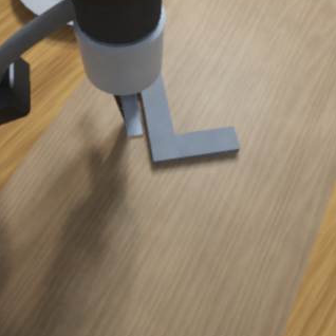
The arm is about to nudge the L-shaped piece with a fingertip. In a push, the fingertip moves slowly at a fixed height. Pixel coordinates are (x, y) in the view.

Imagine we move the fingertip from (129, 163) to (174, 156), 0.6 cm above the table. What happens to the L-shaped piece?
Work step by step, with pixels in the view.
In the view, it goes mostly right.
The center of mass is at (175, 126).
The push's line passes below the center of mass.
Pushing right, below the center of mass, turns it counterclockwise.
Answer: It slides, and turns counterclockwise by about 20° (seen from above).
